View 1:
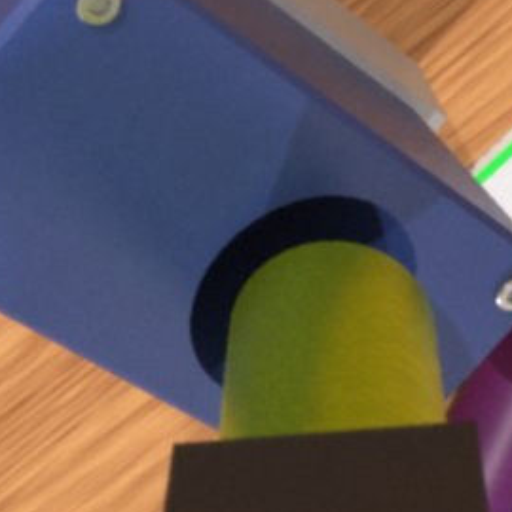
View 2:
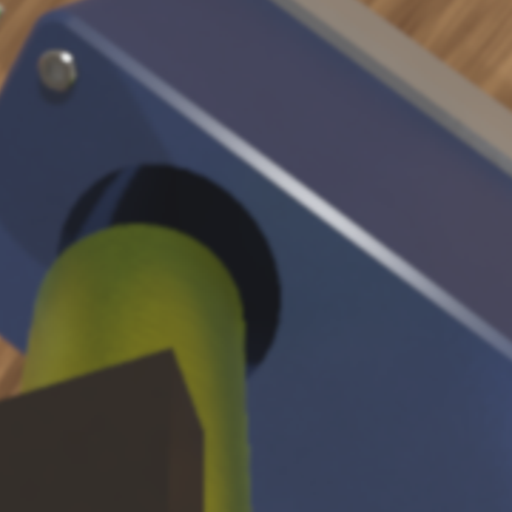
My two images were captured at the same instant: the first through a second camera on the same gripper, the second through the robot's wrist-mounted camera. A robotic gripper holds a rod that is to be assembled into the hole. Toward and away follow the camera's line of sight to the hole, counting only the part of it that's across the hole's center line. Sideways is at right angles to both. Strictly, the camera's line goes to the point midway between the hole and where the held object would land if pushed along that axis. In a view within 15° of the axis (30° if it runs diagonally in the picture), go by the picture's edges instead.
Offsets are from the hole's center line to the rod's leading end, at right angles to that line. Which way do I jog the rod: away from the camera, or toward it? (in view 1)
away
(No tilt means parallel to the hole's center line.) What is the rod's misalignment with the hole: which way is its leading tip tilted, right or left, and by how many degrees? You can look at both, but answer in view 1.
Right, 15 degrees
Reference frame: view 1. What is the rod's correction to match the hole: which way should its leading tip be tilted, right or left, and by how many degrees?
Left, 15 degrees
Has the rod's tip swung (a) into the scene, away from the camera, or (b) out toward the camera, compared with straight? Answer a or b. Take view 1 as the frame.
a
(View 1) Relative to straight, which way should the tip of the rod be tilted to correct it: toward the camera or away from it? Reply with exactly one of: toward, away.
toward
